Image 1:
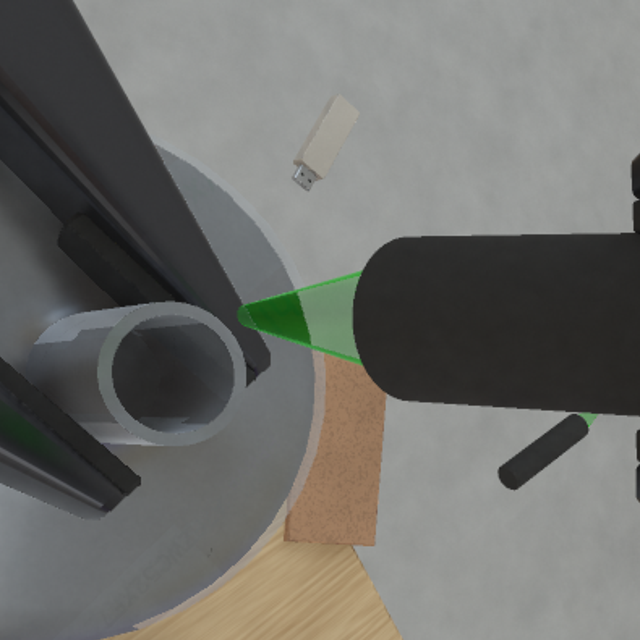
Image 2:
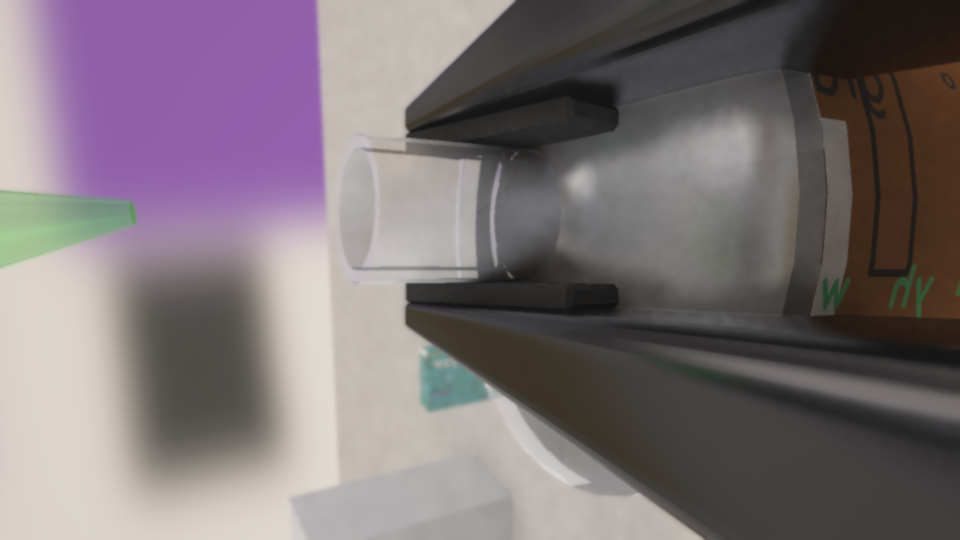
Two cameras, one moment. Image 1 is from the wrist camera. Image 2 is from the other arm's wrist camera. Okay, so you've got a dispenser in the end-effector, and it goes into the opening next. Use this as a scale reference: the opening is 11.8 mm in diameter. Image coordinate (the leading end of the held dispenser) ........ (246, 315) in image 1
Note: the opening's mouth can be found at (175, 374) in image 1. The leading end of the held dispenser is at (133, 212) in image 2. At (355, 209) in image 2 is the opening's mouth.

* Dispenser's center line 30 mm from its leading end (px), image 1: (527, 322)
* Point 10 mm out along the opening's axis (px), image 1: (222, 372)
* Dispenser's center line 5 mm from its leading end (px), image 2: (62, 220)
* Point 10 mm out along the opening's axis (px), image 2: (248, 204)
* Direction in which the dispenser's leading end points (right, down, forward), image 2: [0.96, -0.14, 0.25]
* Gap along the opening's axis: 1.9 cm
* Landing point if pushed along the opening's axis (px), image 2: (371, 220)
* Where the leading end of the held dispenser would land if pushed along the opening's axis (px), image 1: (150, 325)
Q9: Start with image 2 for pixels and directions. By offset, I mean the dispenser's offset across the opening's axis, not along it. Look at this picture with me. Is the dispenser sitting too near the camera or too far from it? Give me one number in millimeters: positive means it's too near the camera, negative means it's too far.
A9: +5 mm
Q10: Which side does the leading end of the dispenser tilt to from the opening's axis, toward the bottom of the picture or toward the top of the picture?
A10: Up
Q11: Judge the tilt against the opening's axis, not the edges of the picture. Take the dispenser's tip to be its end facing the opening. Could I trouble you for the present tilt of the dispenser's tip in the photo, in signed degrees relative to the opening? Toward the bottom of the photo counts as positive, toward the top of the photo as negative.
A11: -9.2°
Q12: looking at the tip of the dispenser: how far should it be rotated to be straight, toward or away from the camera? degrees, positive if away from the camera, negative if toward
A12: +11.0°
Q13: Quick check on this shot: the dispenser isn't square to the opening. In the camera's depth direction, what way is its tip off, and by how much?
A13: Toward the camera, 11.0°
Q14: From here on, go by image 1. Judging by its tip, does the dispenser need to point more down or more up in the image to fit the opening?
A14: down
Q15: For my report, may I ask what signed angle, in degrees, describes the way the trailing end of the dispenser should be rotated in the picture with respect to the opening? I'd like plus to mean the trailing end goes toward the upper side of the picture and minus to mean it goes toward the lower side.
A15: +4.6°
